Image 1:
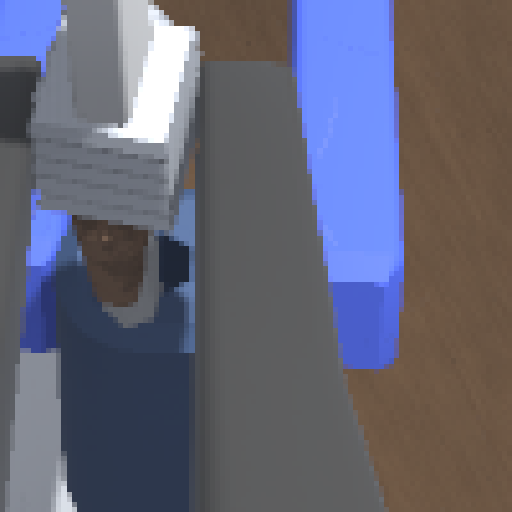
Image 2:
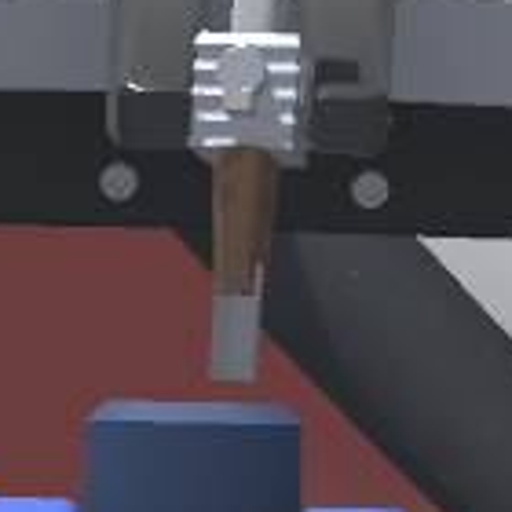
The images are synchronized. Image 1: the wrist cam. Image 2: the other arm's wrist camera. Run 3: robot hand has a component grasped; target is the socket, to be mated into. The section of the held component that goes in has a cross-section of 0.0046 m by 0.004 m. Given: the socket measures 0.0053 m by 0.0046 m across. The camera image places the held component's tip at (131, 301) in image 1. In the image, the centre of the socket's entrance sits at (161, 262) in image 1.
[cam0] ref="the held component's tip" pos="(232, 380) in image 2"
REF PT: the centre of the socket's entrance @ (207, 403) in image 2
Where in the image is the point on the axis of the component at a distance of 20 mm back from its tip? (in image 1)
(121, 163)

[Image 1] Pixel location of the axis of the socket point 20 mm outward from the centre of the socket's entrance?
(164, 125)

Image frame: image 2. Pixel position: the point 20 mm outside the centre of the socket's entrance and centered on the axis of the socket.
(214, 180)

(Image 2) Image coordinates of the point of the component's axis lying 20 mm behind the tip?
(247, 164)

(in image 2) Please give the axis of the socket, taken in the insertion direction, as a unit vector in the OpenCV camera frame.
[-0.02, 1.00, 0.00]

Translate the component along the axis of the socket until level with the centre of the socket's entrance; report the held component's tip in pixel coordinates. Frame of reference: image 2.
(231, 404)

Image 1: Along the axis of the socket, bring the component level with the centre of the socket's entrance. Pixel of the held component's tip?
(131, 315)

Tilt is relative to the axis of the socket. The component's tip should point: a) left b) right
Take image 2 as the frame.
b

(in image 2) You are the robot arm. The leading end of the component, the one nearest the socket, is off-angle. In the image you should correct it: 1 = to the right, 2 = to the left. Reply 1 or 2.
1

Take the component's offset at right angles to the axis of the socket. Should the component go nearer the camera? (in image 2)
Yes

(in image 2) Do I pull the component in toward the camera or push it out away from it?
Pull it in toward the camera, 4.5 mm.
